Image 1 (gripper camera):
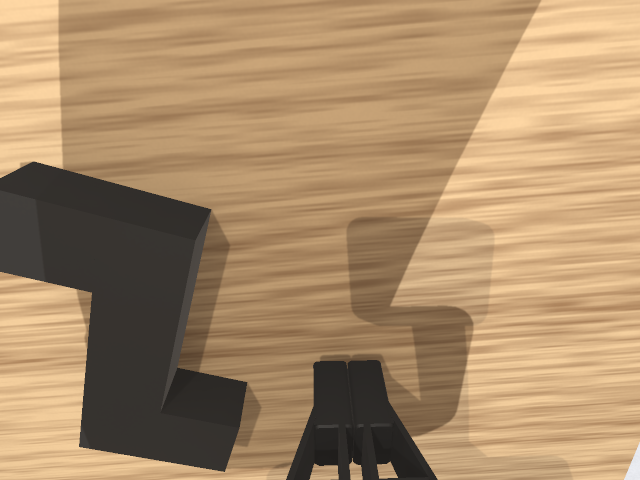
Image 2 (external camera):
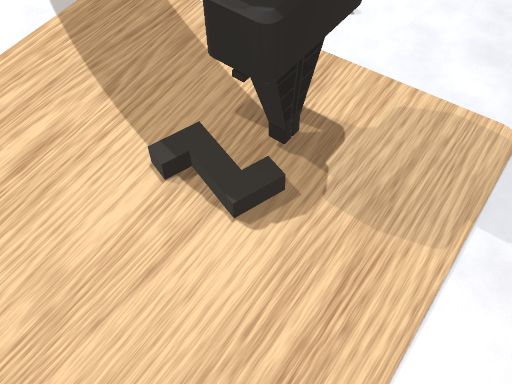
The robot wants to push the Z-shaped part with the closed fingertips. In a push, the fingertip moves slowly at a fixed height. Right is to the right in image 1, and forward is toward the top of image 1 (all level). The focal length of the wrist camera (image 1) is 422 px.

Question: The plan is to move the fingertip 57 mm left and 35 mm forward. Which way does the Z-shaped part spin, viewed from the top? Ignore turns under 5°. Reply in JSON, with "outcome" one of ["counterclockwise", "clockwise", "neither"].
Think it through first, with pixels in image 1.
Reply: The push goes from (346, 378) to (139, 286).
In image 1, it goes mostly left.
The center of mass is at (141, 335).
The push's line passes above the center of mass.
Pushing left, above the center of mass, turns it counterclockwise.
Answer: {"outcome": "counterclockwise"}

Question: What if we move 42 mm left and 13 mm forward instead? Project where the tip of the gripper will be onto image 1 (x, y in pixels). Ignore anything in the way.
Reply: (205, 348)
